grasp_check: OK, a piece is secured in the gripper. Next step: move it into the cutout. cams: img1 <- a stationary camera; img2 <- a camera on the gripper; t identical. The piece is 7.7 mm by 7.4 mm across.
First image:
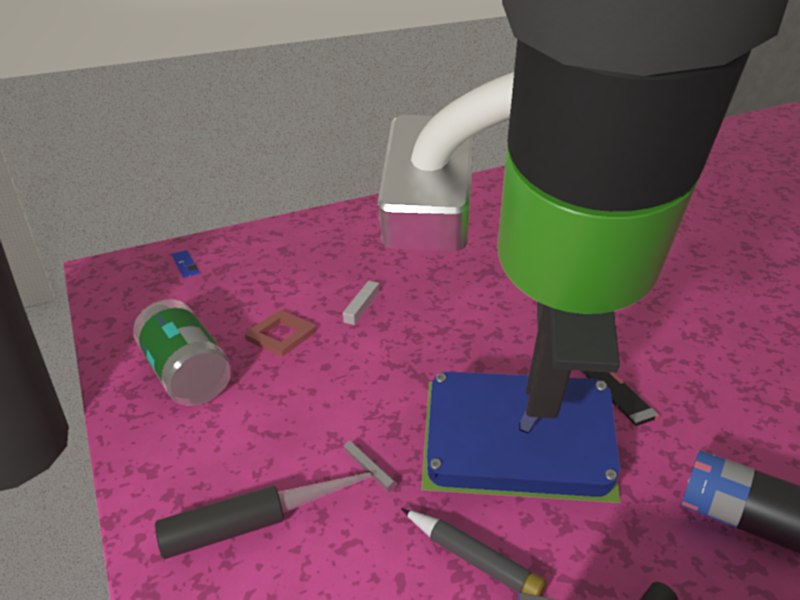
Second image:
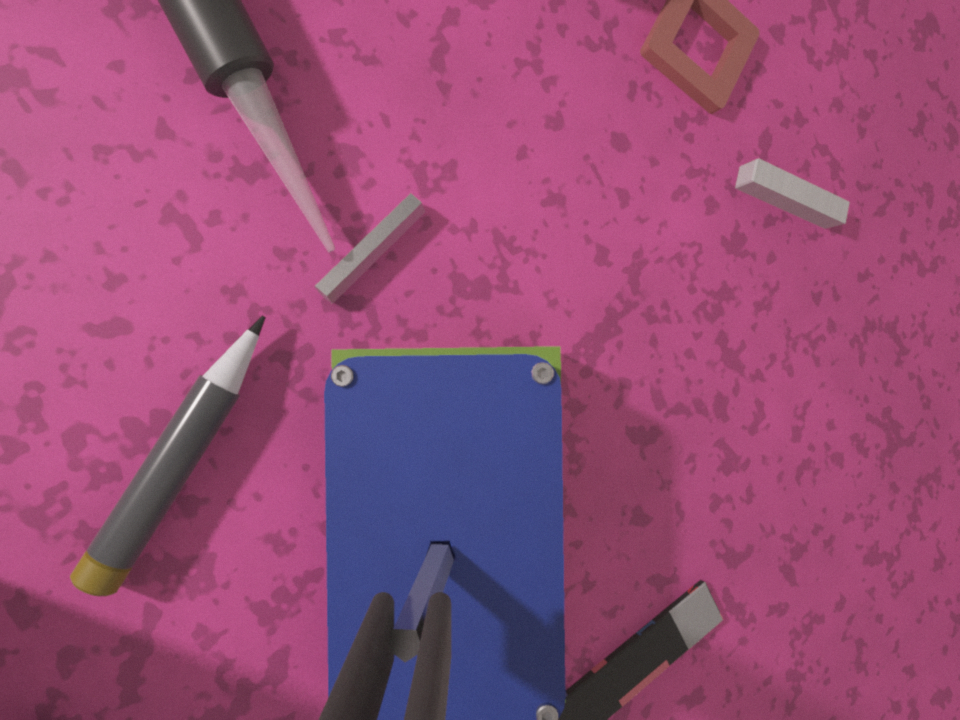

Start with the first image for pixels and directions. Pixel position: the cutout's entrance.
[525, 426]

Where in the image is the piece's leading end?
[526, 425]

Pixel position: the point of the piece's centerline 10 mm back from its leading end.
[529, 419]

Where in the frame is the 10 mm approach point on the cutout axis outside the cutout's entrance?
[527, 418]

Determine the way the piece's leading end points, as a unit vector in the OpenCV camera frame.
[-0.04, 0.52, 0.85]

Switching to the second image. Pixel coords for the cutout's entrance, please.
[440, 554]

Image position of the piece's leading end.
[440, 555]

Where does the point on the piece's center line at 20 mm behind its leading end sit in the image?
[426, 590]

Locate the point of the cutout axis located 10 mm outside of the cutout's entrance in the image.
[438, 566]

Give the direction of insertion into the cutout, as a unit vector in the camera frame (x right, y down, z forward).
[0.00, 0.00, 1.00]

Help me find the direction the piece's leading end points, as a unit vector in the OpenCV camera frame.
[0.10, -0.09, 0.99]

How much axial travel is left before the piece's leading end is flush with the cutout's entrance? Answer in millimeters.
2 mm

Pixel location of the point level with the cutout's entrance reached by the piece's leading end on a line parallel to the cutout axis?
[440, 554]

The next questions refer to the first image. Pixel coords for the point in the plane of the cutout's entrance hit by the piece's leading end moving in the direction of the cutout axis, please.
[525, 426]

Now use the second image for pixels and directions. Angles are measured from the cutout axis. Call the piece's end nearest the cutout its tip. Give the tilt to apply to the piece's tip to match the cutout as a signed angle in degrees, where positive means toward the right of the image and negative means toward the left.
-4.7°

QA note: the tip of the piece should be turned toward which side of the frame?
Left

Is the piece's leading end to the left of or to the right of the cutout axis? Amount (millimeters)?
0 mm

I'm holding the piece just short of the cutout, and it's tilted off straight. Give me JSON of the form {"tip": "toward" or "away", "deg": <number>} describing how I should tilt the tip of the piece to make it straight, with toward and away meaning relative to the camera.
{"tip": "away", "deg": 6.5}

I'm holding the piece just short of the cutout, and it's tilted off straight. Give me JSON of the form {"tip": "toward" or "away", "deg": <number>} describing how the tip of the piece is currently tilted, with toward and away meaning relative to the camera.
{"tip": "toward", "deg": 6.5}
